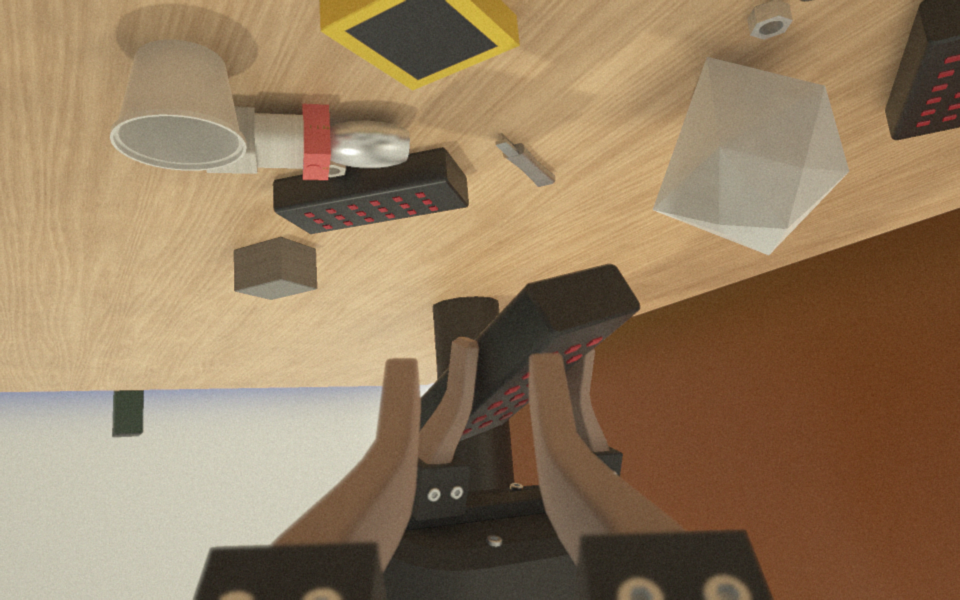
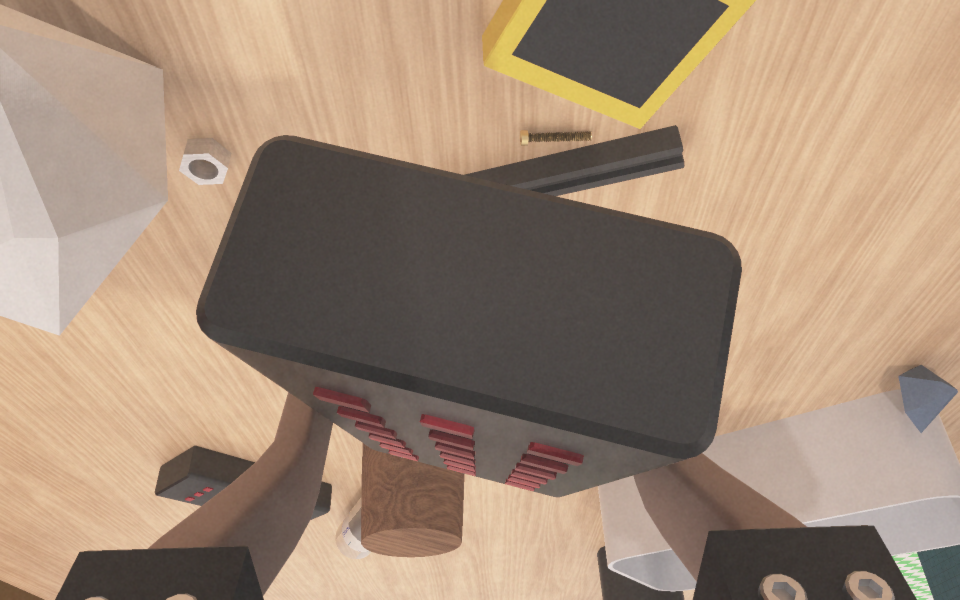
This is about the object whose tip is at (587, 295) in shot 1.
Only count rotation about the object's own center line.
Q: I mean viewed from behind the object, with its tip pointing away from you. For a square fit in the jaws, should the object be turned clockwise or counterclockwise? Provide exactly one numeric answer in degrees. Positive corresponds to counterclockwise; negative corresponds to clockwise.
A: 16
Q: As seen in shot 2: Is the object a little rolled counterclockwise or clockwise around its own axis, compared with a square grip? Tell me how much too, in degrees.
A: 16 degrees clockwise
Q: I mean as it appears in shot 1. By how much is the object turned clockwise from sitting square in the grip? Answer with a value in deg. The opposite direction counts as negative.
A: -16
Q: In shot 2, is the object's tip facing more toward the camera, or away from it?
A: Away
